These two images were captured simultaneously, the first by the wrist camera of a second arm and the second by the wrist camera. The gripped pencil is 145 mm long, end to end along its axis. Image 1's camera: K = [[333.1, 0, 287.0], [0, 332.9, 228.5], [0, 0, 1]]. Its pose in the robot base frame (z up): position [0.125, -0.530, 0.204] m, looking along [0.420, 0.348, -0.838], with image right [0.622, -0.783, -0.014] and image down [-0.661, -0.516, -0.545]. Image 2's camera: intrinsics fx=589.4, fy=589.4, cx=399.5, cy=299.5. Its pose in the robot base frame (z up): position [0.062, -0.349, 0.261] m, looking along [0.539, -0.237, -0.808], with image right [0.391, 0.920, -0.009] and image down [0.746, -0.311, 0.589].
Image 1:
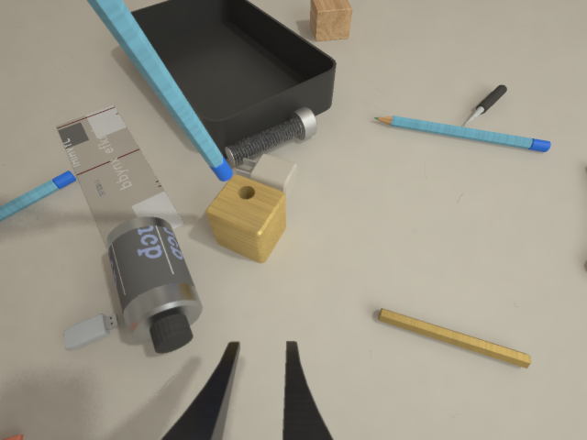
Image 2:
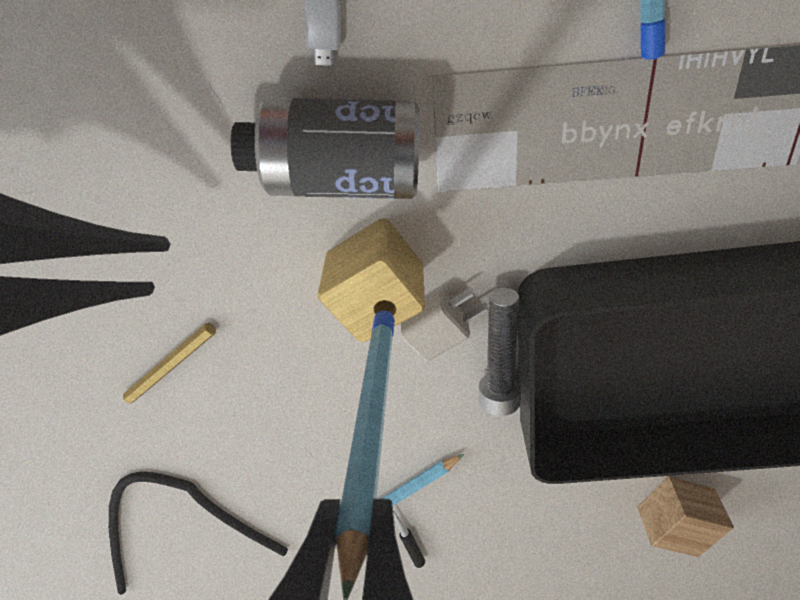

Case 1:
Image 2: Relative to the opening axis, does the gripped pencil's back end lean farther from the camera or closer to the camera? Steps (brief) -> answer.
If it were straight, the gripped pencil would be seen about 38° from end-on
It's seen about 24° from end-on
Its back end leans 38 - 24 = 14° closer to the camera, so its leading end points farther from the camera
Answer: Closer
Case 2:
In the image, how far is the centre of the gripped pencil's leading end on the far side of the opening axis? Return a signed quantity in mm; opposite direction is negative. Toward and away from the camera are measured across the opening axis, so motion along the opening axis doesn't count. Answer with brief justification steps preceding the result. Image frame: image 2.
Image 2: leading end at [384, 319], opening at [384, 309]
Image 1: leading end at [225, 175], opening at [246, 192]
Let g be the gap along the axis, d the offset away from image 2's camera, and s the offset to the right in image 2
s ≈ 0.0 mm
In image 2 it looks 4.5 mm out along the axis: 0.6 g + 0.8 d = 4.5
In image 1 it looks -10.0 mm across the axis (right is positive): 0.97 d - 0.23 s = -10.0
Solving: g = 21.2 mm, d = -10.3 mm
Answer: -10.3
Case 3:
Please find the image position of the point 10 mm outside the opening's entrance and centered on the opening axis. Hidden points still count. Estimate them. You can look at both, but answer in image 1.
[244, 182]
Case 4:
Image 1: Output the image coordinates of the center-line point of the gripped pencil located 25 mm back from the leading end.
[207, 148]
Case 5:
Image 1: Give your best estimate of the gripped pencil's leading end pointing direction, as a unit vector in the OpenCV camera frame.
[0.22, 0.41, 0.88]
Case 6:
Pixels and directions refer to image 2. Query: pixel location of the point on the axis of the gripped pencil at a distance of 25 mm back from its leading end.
[380, 345]
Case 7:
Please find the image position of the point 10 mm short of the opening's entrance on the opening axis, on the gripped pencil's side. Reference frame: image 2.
[384, 322]
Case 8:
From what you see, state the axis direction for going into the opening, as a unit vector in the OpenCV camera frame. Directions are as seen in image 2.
[0.01, -0.59, 0.81]
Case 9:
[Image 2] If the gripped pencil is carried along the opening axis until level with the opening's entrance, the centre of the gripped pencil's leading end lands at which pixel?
[385, 291]
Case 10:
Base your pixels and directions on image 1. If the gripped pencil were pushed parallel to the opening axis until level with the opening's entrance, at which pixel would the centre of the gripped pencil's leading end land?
[231, 198]
